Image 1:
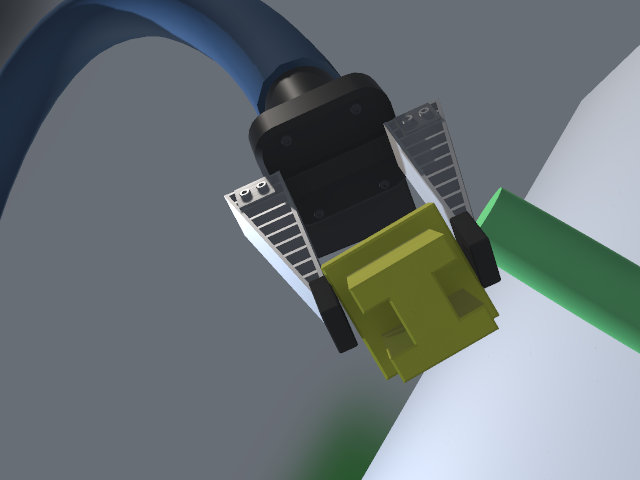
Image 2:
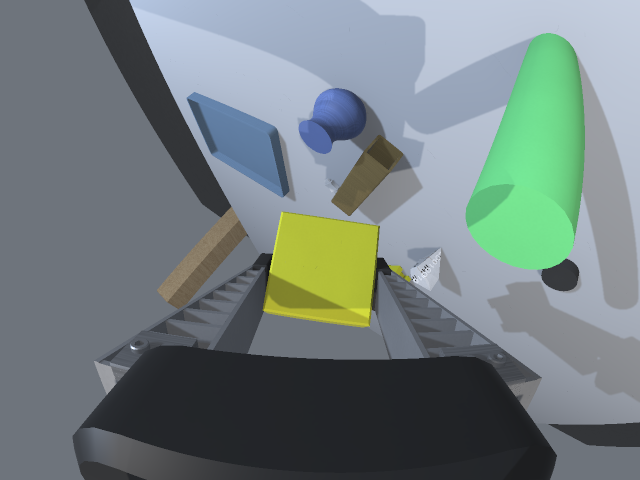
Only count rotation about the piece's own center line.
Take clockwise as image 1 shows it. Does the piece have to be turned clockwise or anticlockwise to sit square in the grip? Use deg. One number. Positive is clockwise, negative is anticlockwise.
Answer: 6.1

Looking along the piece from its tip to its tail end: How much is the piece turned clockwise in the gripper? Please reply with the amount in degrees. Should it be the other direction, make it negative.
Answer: -6.1

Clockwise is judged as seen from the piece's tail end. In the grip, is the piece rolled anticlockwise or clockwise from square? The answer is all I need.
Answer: clockwise
